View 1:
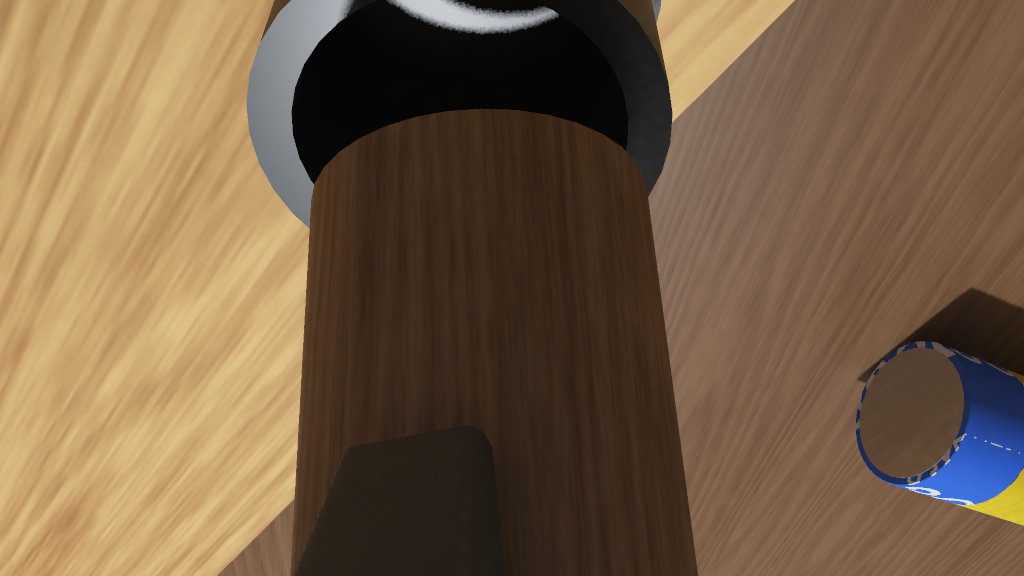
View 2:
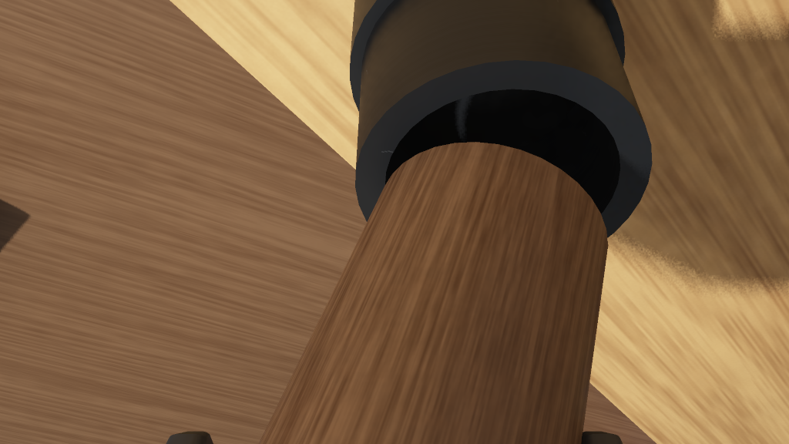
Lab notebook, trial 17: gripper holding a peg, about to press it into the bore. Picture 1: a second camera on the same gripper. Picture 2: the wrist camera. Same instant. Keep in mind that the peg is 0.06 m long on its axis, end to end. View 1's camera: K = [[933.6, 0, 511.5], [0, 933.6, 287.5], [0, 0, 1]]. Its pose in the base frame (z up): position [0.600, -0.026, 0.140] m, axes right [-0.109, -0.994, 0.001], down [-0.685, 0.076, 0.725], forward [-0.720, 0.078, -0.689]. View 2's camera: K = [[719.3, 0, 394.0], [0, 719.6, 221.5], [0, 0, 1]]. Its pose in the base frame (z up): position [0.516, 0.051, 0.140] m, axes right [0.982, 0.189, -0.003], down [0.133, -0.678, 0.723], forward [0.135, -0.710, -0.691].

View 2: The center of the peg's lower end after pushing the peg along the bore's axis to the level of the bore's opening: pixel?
[483, 192]
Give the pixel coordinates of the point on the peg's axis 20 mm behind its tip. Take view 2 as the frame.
[452, 352]
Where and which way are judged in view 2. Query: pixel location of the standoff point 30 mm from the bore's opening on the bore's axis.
[527, 366]
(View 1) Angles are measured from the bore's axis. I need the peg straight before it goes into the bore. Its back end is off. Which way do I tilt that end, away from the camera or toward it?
Toward the camera.
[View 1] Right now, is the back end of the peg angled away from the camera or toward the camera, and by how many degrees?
Away from the camera, 17 degrees
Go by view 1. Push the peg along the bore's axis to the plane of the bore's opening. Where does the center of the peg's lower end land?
[482, 154]
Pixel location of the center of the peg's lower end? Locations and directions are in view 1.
[480, 211]
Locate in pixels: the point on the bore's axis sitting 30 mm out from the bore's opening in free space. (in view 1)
[446, 378]
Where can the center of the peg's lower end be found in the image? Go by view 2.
[488, 236]
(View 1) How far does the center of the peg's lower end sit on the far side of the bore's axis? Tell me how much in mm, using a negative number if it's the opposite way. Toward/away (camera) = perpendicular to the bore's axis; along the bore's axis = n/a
1.7
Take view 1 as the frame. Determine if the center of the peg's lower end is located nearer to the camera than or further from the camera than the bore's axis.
further
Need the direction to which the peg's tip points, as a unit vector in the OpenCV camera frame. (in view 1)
[-0.05, -0.89, 0.44]
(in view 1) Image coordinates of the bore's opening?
[460, 139]
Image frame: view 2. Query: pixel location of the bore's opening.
[501, 184]
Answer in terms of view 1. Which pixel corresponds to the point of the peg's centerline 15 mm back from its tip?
[486, 359]
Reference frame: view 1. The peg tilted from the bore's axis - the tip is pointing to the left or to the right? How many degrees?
4° left
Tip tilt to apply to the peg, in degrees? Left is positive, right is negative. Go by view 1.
-4°
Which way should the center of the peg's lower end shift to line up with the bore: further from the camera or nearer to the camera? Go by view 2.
nearer
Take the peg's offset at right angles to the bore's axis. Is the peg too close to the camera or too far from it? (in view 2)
Too far
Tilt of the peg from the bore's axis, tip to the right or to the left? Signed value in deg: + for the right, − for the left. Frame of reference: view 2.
16
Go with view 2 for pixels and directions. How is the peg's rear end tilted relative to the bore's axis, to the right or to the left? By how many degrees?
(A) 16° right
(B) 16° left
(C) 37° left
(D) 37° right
B
